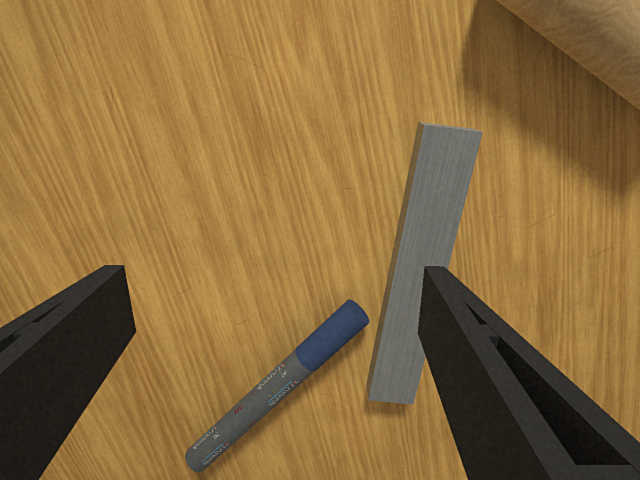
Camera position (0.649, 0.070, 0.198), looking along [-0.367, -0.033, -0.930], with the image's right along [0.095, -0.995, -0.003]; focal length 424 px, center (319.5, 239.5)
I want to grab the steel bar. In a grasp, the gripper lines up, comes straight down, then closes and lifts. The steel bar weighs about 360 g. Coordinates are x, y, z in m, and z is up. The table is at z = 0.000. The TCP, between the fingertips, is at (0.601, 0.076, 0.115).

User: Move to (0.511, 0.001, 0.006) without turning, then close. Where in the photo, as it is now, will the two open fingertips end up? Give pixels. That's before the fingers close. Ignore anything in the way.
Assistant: (363, 355) and (482, 356)

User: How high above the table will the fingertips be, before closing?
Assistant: 0.006 m

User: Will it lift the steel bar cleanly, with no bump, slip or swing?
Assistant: Yes.

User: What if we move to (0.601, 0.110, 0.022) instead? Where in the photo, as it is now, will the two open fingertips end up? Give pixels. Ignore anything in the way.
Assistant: (140, 183) and (293, 184)

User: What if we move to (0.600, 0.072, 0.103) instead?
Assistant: (163, 281) and (423, 282)

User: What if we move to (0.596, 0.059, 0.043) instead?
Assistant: (253, 220) and (421, 220)

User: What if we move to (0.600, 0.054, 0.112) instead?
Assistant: (231, 305) and (511, 306)

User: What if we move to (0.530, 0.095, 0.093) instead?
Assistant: (115, 449) and (311, 450)

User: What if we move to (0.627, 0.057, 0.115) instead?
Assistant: (215, 192) and (536, 193)

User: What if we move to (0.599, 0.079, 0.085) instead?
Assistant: (162, 253) and (387, 254)
